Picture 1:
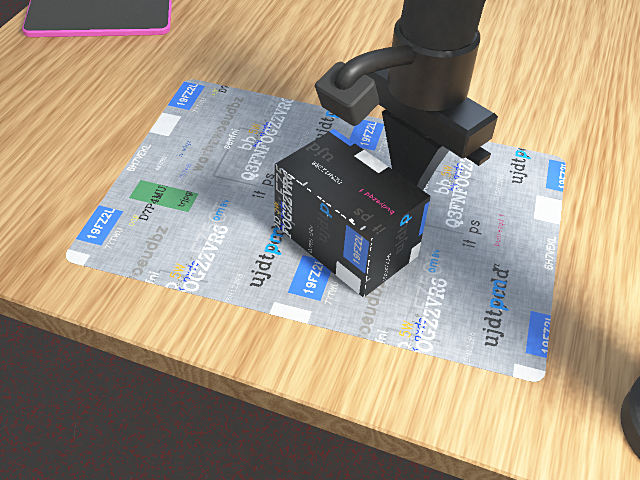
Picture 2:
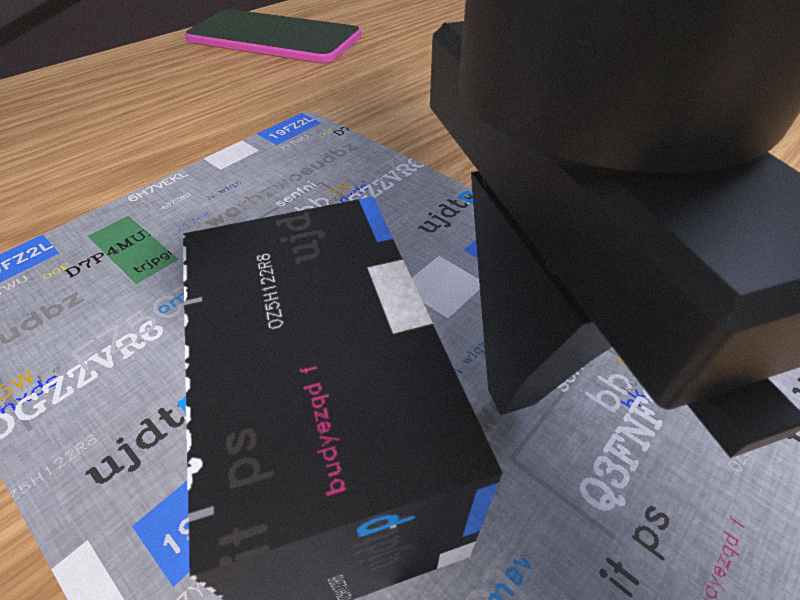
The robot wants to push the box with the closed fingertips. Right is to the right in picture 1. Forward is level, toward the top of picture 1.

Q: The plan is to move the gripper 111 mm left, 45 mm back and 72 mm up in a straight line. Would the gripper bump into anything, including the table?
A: Yes.
